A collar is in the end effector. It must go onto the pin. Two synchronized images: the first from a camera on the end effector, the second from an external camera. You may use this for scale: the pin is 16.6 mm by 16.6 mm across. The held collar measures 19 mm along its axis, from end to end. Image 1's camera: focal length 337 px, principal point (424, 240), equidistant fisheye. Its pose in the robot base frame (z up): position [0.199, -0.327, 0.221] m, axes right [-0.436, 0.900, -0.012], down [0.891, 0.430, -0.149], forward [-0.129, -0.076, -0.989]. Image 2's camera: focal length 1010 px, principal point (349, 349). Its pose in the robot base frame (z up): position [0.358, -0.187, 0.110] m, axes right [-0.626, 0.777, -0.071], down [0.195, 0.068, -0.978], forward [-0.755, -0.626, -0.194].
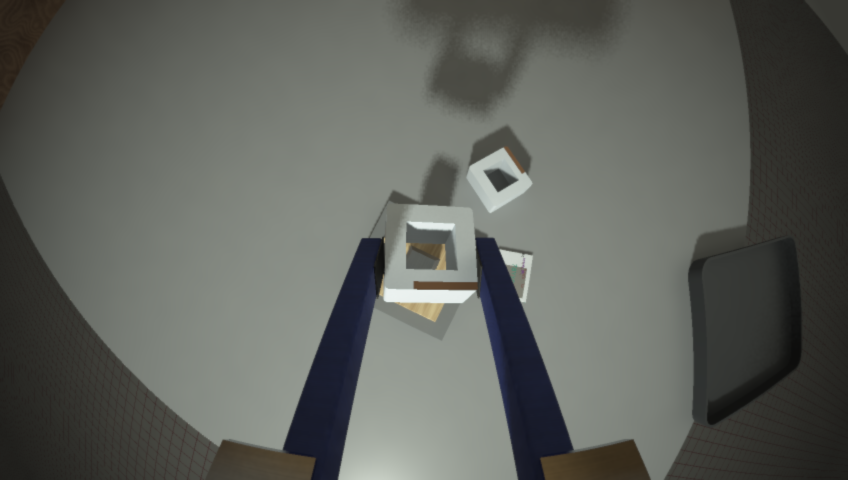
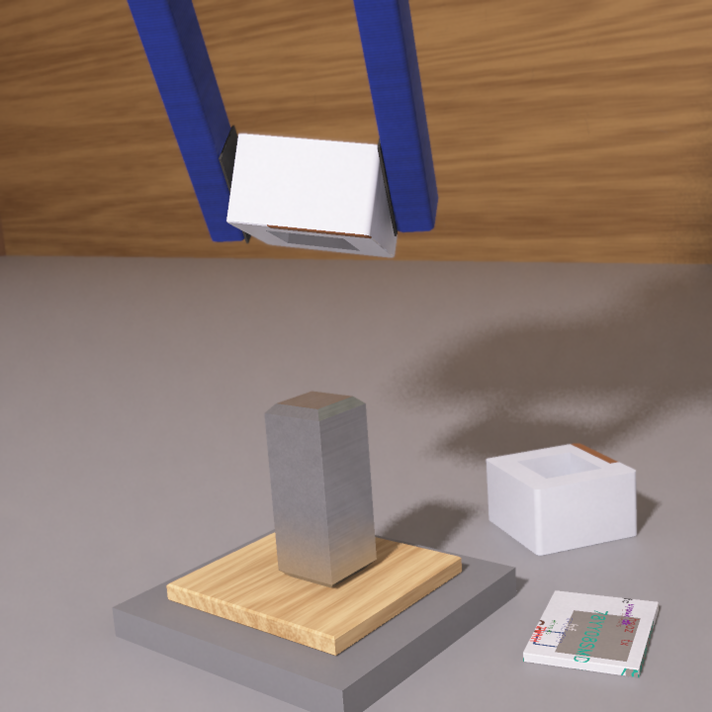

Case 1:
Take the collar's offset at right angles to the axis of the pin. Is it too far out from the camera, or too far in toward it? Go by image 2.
Too far in toward the camera, 2.4 mm.
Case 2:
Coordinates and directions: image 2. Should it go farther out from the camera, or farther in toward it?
Farther out from the camera, 2.4 mm.
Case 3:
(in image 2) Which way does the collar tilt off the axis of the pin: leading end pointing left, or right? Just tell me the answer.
left
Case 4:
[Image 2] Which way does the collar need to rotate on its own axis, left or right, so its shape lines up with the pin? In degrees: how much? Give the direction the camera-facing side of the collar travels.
26° left
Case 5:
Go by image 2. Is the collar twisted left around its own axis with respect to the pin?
no
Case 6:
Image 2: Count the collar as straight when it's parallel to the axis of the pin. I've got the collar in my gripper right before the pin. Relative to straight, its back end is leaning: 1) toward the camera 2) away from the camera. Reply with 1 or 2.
2
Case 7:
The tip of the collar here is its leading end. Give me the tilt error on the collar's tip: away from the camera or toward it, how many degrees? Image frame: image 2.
Toward the camera, 12°
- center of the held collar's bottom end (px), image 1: (424, 263)
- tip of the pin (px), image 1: (418, 266)
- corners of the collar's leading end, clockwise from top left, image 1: (385, 226), (460, 229), (465, 303), (383, 302)
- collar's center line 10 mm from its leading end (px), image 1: (427, 254)
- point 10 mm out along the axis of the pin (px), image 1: (417, 265)
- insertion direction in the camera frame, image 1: [0.01, 0.15, 0.99]
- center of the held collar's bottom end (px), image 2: (314, 241)
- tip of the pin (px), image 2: (314, 399)
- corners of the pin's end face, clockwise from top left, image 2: (275, 403), (311, 391), (353, 396), (317, 409)
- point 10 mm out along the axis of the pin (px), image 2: (311, 357)
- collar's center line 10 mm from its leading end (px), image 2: (320, 196)
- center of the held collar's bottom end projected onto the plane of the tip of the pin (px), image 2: (326, 401)
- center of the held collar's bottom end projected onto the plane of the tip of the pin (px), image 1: (424, 269)
